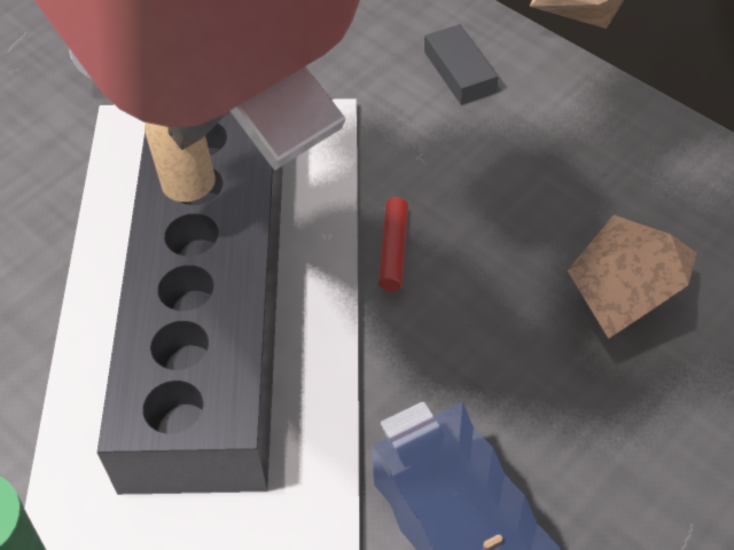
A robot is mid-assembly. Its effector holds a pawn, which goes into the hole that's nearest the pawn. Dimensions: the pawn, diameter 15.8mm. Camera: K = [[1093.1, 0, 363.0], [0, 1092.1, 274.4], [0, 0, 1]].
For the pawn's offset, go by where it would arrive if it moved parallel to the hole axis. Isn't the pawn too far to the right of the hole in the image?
Yes

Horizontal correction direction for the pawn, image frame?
left

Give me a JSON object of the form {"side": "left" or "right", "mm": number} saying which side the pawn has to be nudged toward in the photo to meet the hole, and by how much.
{"side": "left", "mm": 2.9}

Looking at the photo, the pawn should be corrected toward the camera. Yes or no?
Yes

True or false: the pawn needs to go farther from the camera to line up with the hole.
False

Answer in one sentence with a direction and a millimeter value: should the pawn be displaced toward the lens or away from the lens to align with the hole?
It should be displaced 1.1 mm toward the lens.
